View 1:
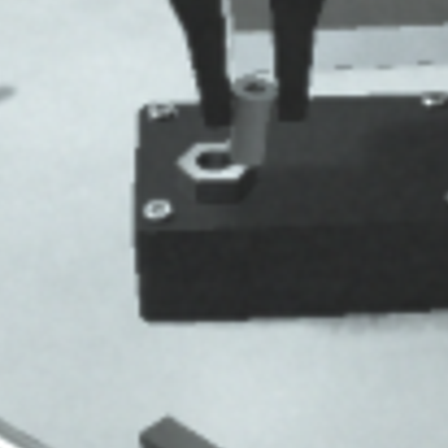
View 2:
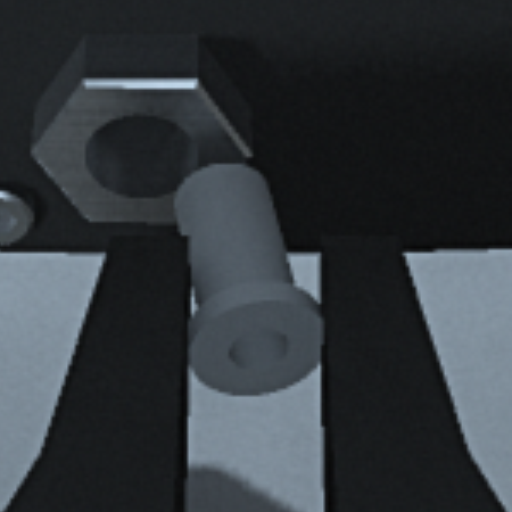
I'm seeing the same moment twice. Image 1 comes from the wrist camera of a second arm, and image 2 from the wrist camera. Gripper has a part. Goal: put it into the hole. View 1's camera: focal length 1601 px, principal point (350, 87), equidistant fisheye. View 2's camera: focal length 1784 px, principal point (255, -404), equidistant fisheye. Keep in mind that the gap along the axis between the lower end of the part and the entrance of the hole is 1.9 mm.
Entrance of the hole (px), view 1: (216, 160)
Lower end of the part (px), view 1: (245, 157)
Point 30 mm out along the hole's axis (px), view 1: (210, 32)
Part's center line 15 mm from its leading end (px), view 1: (254, 94)
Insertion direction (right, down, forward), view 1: [0.00, 0.87, 0.49]
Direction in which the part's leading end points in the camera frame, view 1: [-0.14, 0.88, 0.46]
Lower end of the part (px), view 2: (221, 198)
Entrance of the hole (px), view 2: (141, 157)
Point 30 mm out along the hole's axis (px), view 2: (132, 457)
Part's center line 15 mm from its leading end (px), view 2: (255, 335)
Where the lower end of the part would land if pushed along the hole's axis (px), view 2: (221, 182)
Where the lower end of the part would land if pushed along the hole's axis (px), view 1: (246, 165)
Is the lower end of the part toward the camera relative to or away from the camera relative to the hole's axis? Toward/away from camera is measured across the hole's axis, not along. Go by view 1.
Toward
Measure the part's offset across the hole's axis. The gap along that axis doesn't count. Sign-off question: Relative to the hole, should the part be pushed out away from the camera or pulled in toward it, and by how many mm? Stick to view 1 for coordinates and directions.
Out away from the camera, 2.6 mm
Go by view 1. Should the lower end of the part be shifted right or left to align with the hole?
Left
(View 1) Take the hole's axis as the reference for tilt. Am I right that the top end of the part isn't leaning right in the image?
No
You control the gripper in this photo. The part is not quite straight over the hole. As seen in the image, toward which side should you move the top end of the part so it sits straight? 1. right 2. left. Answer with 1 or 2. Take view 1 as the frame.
2
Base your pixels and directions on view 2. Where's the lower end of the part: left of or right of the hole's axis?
Right
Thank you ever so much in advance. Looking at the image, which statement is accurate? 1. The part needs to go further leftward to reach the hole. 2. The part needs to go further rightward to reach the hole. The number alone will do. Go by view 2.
1
